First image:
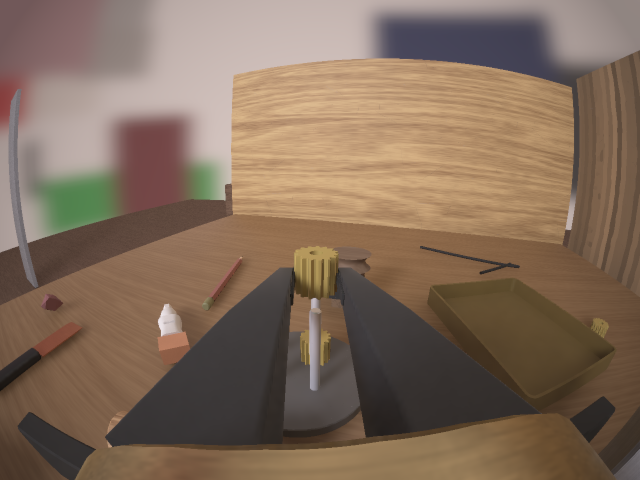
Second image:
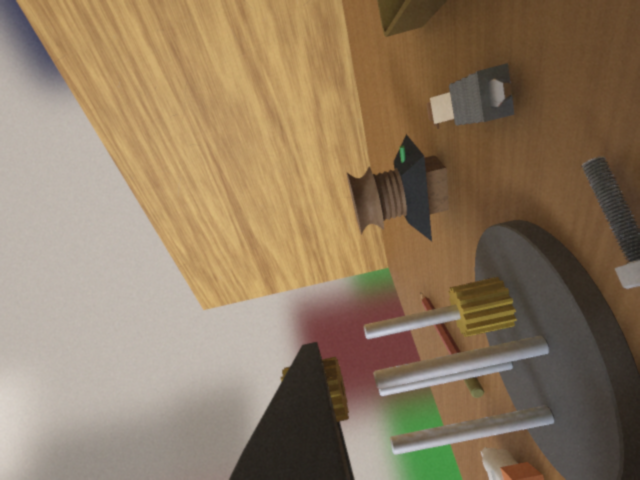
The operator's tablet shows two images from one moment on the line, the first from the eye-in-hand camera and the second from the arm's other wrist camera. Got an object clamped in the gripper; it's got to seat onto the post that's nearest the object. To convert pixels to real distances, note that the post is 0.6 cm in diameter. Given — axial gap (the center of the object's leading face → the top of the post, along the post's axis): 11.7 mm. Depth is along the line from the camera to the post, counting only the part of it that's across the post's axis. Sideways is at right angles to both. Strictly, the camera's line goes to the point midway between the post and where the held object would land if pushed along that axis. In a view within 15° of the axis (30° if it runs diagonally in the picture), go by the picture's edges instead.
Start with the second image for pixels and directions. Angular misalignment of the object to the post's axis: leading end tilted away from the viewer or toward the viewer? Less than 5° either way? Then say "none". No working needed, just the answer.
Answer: none
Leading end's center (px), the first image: (315, 289)
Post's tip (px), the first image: (315, 310)
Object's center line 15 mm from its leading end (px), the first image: (316, 261)
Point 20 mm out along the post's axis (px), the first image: (316, 274)
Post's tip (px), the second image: (375, 380)
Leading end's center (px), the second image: (342, 387)
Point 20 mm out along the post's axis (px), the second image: (319, 392)
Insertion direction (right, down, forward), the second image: [0.97, -0.23, -0.07]
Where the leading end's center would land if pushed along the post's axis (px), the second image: (375, 380)
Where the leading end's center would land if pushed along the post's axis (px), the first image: (315, 310)
